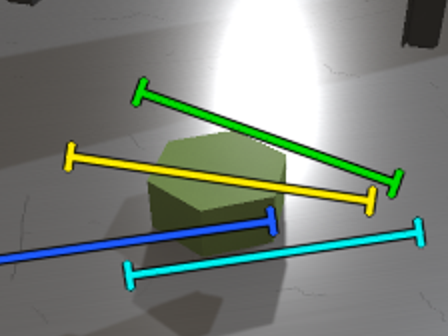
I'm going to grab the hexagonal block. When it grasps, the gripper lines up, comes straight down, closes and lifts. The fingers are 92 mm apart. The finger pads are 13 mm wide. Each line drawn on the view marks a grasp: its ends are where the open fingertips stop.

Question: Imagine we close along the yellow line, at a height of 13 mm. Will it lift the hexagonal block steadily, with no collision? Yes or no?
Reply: Yes
